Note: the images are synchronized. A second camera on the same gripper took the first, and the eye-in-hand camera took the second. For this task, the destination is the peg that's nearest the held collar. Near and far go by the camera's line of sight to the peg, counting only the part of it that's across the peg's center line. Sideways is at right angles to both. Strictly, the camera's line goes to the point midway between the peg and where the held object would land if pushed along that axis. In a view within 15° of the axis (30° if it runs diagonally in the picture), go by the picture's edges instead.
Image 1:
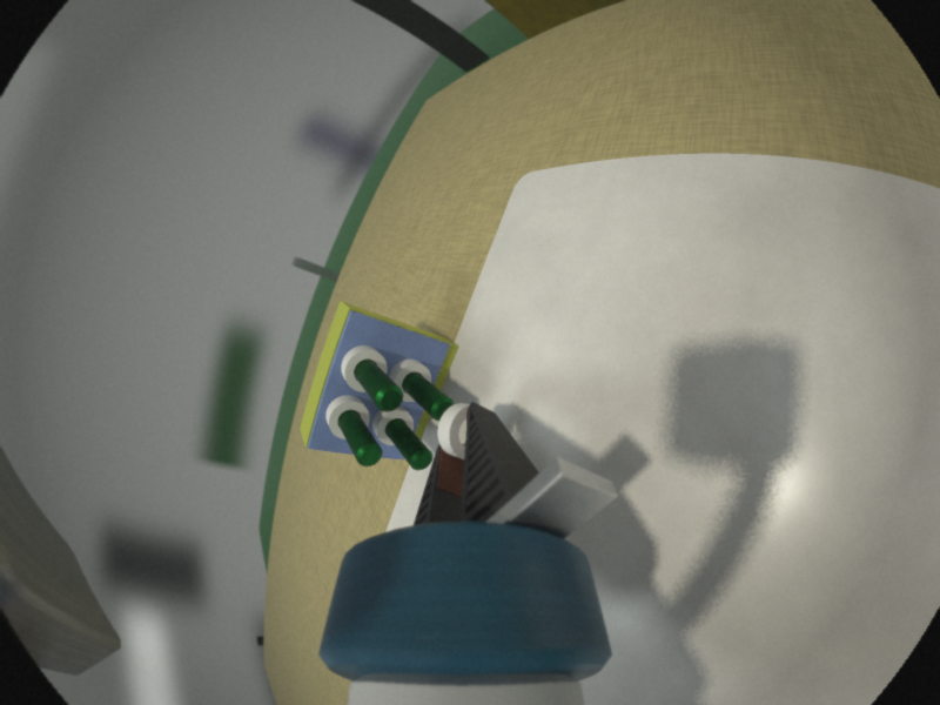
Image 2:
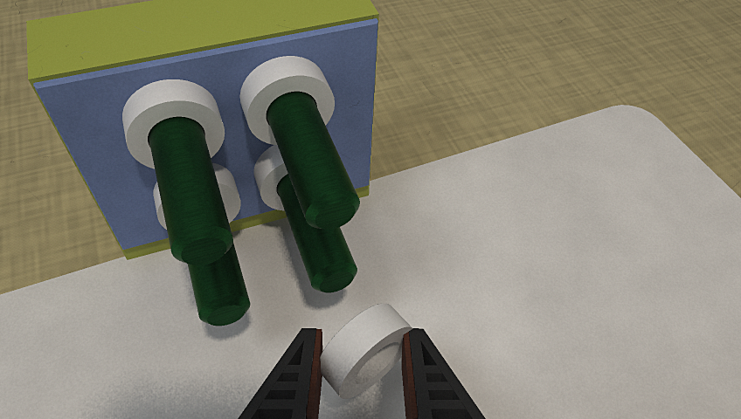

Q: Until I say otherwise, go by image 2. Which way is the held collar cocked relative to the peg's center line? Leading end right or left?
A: Left

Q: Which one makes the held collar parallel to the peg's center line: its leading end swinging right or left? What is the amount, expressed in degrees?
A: 19° right

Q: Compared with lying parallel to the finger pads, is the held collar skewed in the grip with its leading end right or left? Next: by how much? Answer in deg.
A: 40° left

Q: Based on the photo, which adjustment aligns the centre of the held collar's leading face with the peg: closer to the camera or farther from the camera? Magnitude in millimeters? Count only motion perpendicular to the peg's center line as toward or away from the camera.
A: 3.1 mm farther

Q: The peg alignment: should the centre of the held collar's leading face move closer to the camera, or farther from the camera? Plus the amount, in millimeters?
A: 3.1 mm farther

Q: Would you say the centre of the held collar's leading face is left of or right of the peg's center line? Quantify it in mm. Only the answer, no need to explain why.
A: 0.7 mm left

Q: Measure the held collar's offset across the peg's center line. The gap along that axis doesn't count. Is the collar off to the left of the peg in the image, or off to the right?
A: It's off to the left.
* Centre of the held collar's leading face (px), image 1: (459, 429)
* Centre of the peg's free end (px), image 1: (444, 410)
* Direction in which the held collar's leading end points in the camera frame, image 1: [-0.64, 0.03, 0.77]
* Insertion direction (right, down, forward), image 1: [-0.56, -0.30, 0.77]
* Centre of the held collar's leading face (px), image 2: (355, 338)
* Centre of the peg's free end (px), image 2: (336, 282)
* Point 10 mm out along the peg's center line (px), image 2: (347, 310)
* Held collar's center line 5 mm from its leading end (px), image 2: (367, 351)
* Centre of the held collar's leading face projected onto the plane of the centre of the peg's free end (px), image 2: (332, 278)
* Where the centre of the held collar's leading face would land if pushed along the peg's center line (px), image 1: (439, 411)
